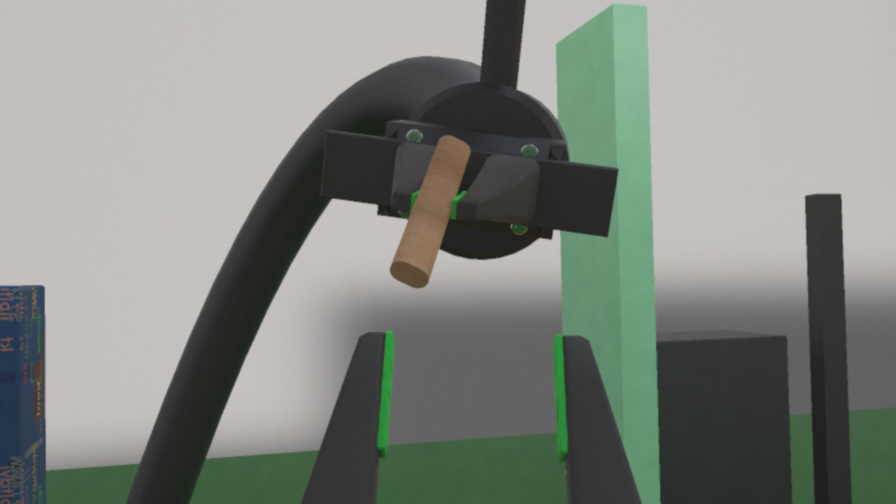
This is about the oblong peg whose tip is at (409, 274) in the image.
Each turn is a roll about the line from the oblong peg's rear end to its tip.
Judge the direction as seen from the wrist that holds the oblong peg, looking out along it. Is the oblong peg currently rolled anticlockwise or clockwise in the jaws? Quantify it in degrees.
23 degrees anticlockwise
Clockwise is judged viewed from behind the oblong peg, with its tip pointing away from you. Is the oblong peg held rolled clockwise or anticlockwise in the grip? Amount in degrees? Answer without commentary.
23 degrees anticlockwise
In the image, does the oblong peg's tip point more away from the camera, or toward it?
toward
